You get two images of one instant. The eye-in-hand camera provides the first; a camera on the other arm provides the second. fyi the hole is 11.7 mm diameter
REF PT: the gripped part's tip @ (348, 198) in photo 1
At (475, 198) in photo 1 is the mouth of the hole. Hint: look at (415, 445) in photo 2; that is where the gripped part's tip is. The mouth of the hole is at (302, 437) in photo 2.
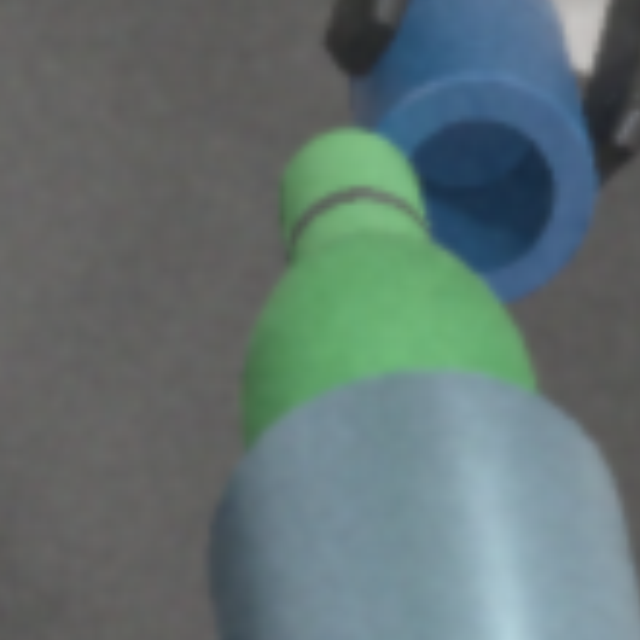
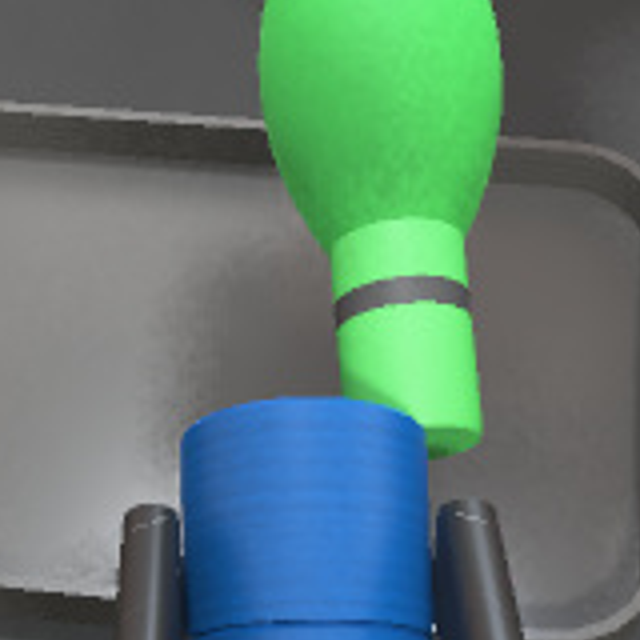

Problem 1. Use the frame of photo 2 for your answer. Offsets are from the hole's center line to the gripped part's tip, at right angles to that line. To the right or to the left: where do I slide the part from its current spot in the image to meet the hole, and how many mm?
To the left, 8 mm
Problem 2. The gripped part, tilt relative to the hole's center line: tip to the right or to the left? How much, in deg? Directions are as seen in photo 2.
Right, 3°
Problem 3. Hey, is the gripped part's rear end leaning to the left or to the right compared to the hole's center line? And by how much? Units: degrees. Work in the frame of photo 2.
Left, 3°
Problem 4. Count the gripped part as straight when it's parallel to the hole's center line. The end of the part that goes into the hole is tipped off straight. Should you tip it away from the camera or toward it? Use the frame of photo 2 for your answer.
toward
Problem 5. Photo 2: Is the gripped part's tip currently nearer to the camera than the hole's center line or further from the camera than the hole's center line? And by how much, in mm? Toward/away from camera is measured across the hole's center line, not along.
Further, 5 mm
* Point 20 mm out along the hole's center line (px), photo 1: (494, 336)
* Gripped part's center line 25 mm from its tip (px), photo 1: (381, 375)
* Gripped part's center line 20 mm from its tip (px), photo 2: (390, 196)
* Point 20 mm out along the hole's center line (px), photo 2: (296, 182)
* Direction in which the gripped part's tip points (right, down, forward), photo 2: [0.08, 0.99, -0.15]
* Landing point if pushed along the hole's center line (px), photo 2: (415, 451)
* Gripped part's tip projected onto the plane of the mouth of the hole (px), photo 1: (347, 195)
